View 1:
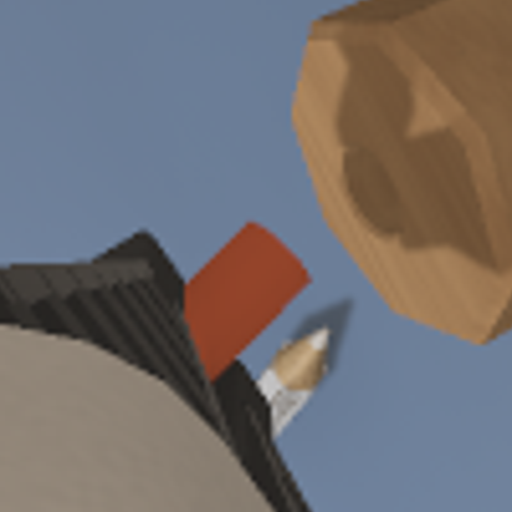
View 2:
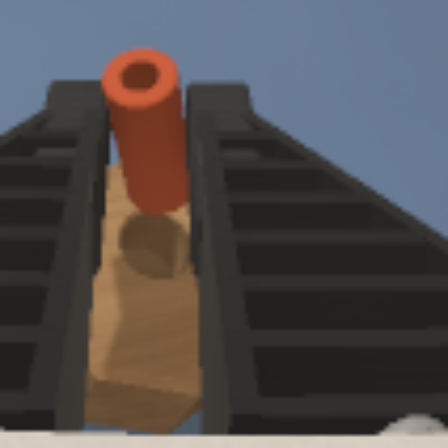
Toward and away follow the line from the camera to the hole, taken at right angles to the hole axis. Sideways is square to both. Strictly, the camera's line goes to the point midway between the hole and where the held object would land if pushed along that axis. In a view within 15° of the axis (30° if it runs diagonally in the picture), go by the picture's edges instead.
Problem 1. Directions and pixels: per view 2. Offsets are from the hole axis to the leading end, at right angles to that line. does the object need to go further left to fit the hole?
no
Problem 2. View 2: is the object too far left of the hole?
yes
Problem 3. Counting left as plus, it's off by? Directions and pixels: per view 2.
3.4 mm
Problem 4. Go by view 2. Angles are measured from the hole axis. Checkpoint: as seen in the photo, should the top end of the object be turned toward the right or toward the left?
right
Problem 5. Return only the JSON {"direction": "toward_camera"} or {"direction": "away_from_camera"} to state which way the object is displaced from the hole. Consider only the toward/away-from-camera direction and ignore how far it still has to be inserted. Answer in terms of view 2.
{"direction": "away_from_camera"}
